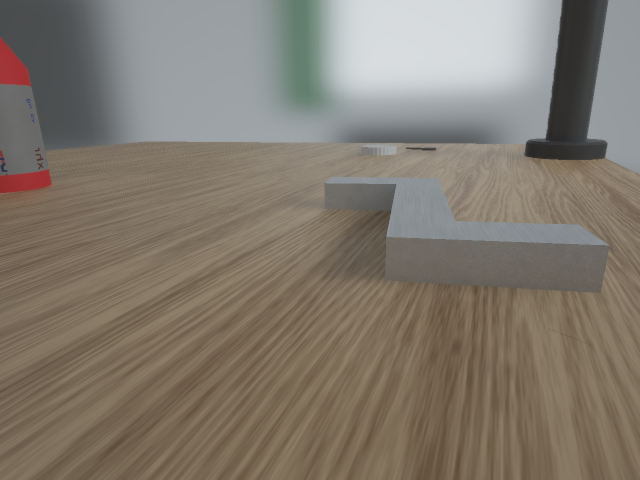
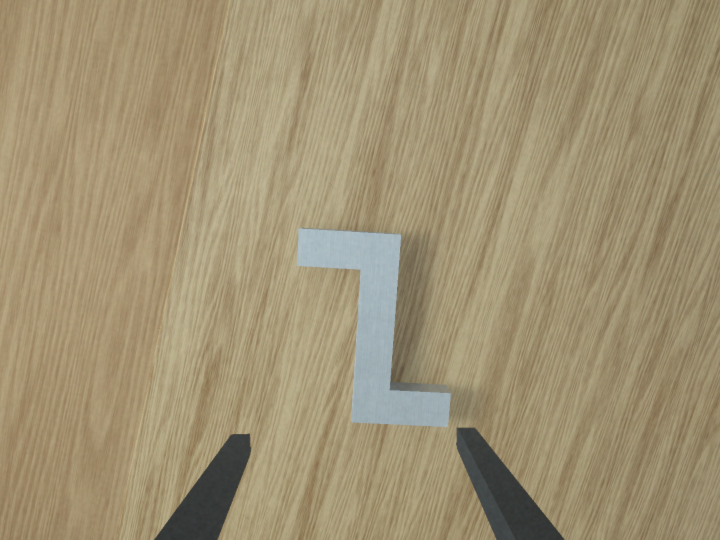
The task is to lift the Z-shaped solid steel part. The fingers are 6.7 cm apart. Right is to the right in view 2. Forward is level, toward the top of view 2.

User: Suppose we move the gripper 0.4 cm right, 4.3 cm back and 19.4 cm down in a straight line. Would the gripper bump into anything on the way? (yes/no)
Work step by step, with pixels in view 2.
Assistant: Path of the gripper's tip: (353, 439) to (357, 365)
Height above the table: 19.9 cm to 0.5 cm
Nothing is in the way.
Answer: no
